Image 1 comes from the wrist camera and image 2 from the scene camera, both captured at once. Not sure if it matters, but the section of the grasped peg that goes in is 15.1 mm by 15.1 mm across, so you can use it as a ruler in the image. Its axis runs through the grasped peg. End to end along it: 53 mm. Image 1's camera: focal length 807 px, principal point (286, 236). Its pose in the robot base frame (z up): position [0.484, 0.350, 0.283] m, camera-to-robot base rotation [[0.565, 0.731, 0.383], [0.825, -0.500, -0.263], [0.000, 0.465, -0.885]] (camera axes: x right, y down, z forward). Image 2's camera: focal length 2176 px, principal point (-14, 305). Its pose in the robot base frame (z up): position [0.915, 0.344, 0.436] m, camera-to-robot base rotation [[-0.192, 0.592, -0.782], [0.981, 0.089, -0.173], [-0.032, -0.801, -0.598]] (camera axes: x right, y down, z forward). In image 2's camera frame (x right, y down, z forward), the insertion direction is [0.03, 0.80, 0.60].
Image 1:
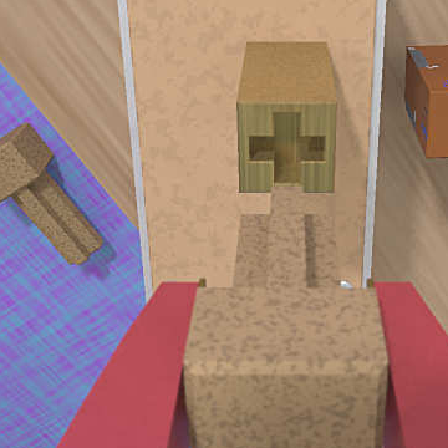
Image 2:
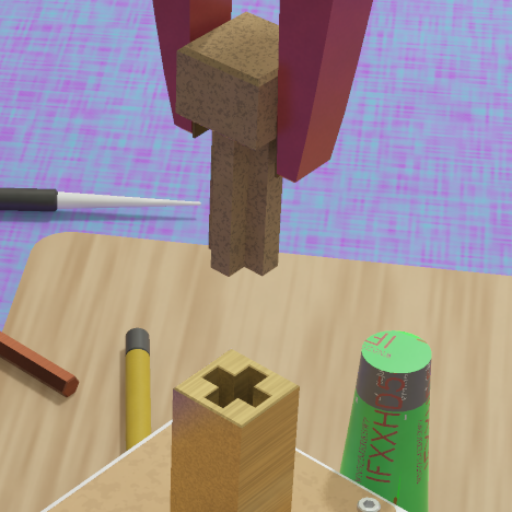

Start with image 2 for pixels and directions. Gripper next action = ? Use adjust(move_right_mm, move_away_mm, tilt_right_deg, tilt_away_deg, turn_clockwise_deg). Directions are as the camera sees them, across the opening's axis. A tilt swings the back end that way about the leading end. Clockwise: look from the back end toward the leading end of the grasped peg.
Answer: adjust(-0.1, 0.0, 0, 0, 0)
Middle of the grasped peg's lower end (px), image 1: (287, 225)
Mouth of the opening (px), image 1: (286, 149)
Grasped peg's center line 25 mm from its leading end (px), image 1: (286, 307)
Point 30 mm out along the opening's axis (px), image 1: (286, 213)
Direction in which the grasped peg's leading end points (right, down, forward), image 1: [0.00, -0.46, 0.89]
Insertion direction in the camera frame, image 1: [0.00, -0.46, 0.89]
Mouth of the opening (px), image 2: (236, 386)
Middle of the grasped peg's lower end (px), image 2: (242, 259)
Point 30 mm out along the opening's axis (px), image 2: (241, 277)
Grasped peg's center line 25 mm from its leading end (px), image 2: (247, 161)
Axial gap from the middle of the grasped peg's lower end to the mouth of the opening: 34.8 mm
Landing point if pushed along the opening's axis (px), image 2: (236, 386)
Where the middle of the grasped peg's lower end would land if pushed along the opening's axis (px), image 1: (287, 148)
